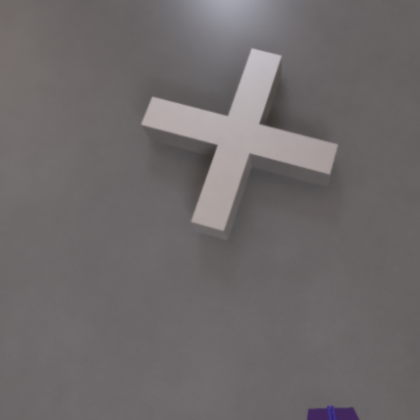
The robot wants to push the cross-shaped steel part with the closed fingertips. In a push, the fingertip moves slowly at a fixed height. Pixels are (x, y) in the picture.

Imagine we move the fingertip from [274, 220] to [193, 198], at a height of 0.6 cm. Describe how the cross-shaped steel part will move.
It slides, and turns clockwise by about 25° (seen from above).

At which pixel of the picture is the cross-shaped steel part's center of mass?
[240, 142]

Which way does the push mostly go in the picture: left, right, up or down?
left
